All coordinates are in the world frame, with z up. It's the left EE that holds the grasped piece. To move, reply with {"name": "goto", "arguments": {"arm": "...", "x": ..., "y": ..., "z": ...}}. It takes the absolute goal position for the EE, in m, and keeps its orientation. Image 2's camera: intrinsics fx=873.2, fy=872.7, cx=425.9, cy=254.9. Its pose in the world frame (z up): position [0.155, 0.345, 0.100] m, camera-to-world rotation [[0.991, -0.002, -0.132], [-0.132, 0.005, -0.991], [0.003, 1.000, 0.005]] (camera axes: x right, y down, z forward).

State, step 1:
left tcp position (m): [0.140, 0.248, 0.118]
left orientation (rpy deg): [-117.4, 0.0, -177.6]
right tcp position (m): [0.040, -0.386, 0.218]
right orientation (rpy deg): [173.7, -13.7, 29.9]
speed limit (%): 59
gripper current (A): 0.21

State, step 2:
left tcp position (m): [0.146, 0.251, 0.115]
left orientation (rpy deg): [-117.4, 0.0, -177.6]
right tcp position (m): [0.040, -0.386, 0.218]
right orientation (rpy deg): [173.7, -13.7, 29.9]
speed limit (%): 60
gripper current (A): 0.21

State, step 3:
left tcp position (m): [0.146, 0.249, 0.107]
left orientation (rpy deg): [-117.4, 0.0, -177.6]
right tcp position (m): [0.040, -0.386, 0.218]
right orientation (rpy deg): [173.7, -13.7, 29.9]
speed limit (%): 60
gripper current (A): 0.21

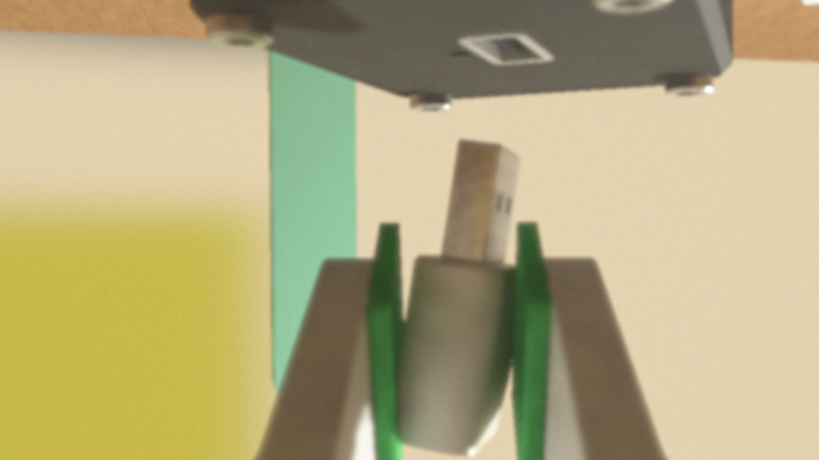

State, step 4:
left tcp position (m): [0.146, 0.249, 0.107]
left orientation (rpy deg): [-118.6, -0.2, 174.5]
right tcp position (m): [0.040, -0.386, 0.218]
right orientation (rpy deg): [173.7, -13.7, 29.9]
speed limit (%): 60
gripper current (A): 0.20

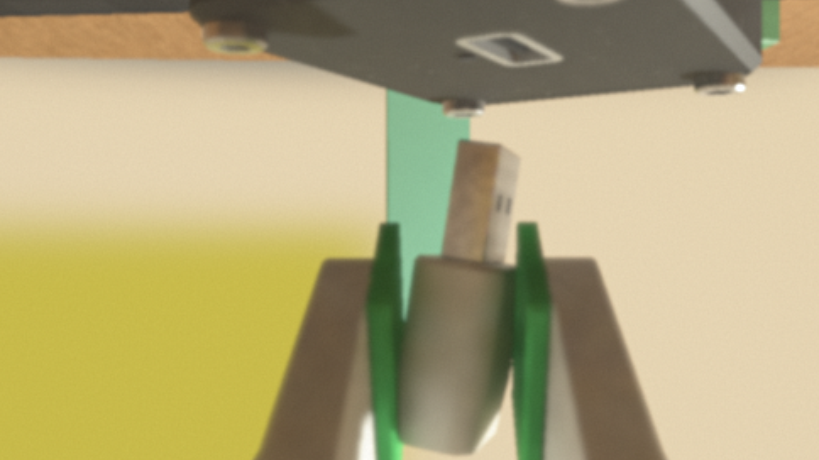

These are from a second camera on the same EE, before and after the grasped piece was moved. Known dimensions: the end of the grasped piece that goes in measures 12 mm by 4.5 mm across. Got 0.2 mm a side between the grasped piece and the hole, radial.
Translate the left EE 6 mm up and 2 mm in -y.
{"name": "goto", "arguments": {"arm": "left", "x": 0.146, "y": 0.247, "z": 0.113}}
